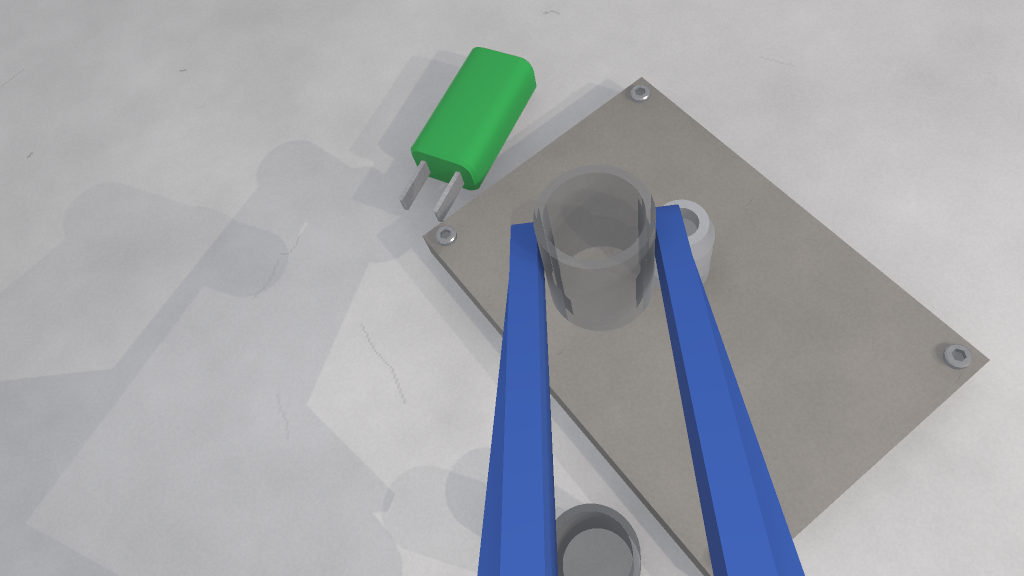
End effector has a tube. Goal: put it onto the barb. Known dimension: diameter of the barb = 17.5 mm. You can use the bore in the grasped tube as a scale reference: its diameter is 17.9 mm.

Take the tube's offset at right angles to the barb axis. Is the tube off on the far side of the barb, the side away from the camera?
No
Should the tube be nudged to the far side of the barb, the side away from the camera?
Yes
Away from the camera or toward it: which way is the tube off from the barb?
toward
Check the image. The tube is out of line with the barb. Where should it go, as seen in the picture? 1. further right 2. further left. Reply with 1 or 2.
1
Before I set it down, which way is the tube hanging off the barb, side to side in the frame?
Left
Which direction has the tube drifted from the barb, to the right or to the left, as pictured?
It has drifted to the left.
